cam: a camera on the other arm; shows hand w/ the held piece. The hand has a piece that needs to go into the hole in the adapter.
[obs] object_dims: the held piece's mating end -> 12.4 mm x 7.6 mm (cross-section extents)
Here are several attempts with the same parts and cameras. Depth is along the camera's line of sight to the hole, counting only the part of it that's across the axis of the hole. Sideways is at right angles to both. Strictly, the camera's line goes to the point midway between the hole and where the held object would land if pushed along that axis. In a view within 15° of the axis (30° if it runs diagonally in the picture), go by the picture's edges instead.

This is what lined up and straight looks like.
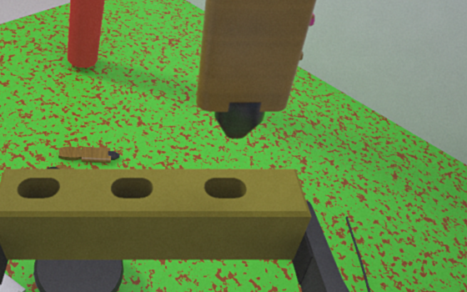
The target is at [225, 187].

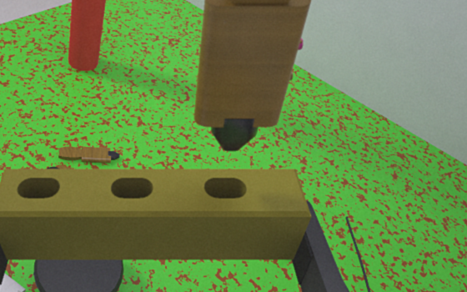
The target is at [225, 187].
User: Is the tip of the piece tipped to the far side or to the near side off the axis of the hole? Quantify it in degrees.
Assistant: 0°
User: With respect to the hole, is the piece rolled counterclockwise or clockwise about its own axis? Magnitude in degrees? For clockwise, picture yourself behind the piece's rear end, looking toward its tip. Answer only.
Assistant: 0°
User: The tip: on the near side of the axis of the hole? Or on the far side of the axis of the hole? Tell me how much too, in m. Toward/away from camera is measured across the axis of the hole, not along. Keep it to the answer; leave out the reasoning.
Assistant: 0.003 m to the far side

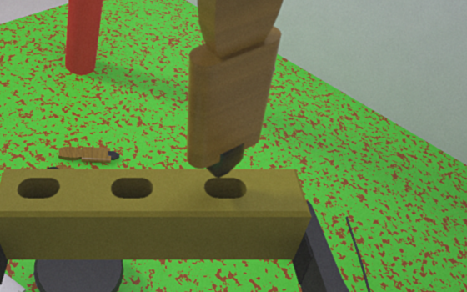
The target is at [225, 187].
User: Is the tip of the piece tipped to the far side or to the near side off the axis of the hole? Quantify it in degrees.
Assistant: 4° to the far side
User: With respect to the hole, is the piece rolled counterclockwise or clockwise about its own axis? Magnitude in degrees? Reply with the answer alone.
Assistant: 28° counterclockwise
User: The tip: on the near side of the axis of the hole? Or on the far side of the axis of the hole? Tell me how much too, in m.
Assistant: 0.000 m

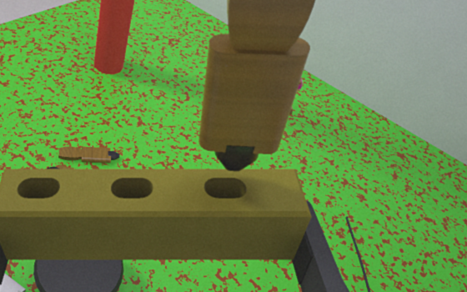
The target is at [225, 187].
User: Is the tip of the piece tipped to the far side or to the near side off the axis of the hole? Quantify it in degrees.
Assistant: 4° to the far side
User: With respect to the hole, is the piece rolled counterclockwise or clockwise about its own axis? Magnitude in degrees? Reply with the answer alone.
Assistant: 4° clockwise
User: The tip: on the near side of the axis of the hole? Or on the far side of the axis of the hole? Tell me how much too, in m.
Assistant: 0.005 m to the far side

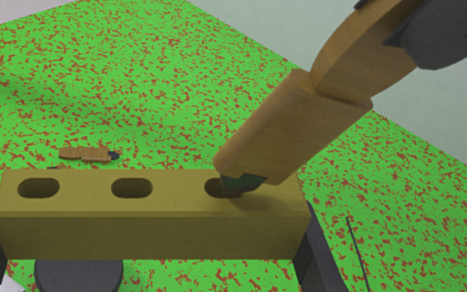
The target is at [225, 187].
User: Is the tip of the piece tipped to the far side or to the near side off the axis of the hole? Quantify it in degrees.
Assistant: 1° to the far side
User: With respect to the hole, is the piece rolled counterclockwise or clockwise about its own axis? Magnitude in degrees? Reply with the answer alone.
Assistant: 4° counterclockwise
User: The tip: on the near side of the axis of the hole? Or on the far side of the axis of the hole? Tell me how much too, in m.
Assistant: 0.002 m to the near side

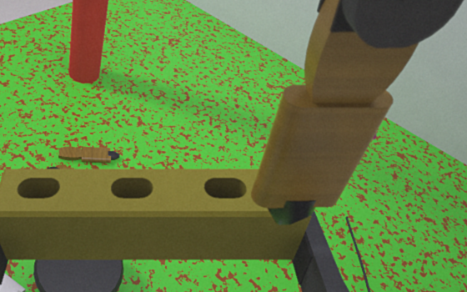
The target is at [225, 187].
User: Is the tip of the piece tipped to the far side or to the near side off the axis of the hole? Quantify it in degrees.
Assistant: 1° to the far side
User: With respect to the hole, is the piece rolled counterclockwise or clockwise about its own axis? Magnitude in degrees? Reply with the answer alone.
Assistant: 2° counterclockwise
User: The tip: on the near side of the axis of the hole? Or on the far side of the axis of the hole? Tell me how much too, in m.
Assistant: 0.006 m to the near side

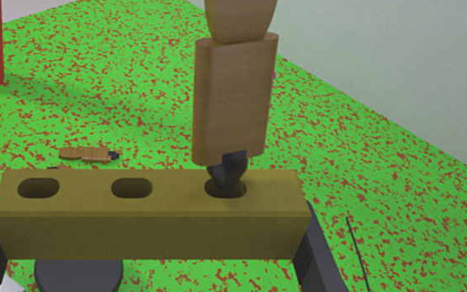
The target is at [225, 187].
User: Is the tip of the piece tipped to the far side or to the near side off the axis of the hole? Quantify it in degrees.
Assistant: 14° to the near side
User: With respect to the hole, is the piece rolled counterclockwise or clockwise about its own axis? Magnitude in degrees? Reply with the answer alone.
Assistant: 18° counterclockwise
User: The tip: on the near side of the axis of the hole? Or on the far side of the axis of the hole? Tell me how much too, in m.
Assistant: 0.000 m
